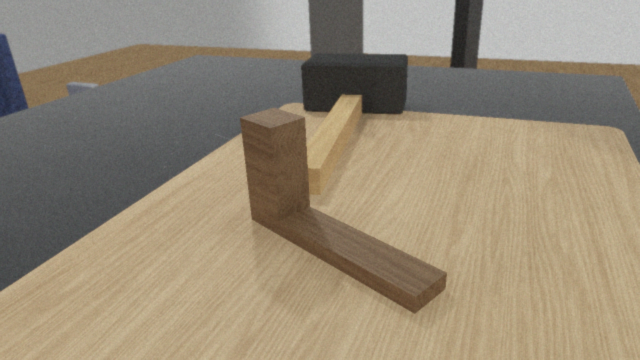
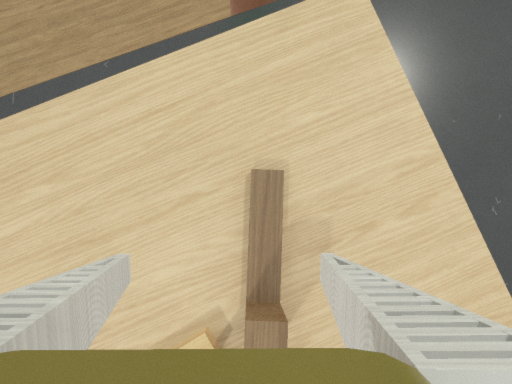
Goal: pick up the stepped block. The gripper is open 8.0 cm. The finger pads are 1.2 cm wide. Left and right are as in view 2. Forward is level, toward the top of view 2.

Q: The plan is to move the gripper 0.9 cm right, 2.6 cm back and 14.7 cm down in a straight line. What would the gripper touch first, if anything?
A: Nothing
